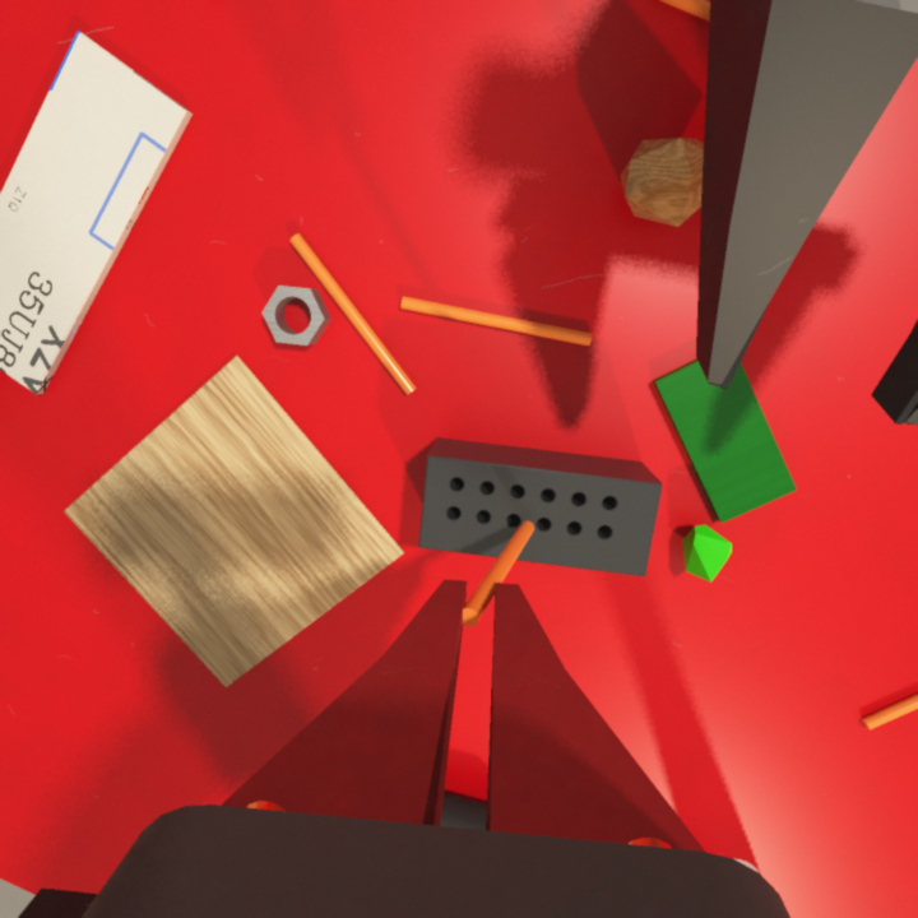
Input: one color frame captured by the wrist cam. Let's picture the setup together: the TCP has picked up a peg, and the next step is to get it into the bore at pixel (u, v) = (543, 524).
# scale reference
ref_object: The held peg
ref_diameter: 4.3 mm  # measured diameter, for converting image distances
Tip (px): (527, 527)
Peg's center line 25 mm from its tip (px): (510, 553)
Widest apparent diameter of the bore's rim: 14 px
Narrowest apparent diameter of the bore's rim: 13 px
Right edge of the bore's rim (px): (550, 523)
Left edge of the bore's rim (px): (536, 525)
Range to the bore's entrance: 21.3 cm
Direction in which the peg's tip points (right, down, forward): [0.31, -0.20, 0.93]
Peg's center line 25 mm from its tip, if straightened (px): (530, 556)
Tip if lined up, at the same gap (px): (545, 531)
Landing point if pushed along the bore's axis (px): (526, 520)

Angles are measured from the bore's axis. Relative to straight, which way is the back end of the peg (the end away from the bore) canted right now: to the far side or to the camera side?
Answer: Camera side

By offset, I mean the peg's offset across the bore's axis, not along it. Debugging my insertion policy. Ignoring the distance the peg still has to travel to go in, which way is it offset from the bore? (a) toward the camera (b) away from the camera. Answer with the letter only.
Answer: a

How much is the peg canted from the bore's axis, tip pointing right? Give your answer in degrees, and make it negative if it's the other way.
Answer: 13
